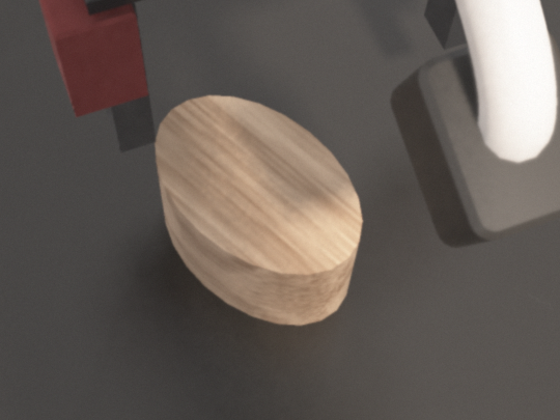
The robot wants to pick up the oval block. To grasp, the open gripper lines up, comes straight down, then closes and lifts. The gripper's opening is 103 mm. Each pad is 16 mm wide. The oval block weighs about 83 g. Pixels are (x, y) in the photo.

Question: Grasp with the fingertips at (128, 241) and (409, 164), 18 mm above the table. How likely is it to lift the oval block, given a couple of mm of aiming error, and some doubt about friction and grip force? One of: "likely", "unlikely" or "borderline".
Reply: likely
